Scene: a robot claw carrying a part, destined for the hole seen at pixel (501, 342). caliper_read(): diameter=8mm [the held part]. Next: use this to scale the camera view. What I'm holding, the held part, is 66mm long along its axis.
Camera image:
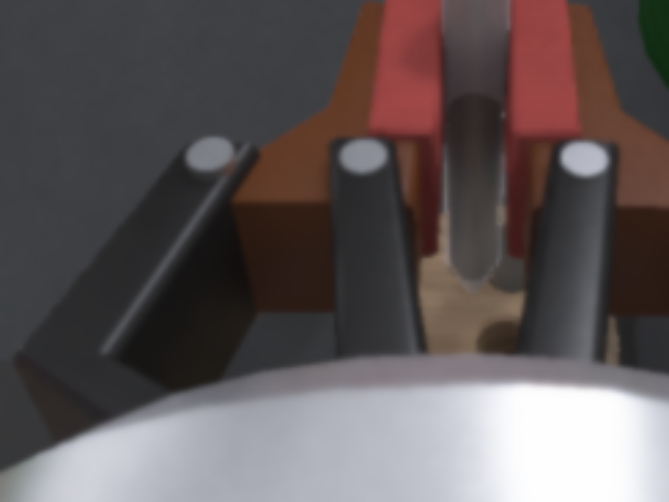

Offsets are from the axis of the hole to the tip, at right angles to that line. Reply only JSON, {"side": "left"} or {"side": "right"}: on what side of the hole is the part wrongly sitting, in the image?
{"side": "left"}

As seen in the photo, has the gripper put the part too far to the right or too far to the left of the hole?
It has put it too far to the left.

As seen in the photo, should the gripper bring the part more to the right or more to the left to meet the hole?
It should bring it more to the right.

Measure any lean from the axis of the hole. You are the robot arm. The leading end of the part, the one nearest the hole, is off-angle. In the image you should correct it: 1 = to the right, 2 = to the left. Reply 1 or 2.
1

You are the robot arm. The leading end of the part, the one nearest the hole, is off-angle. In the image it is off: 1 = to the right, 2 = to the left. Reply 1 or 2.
2

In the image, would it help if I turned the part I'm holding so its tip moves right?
Yes

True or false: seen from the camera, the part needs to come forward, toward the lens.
True

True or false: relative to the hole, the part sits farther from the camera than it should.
True
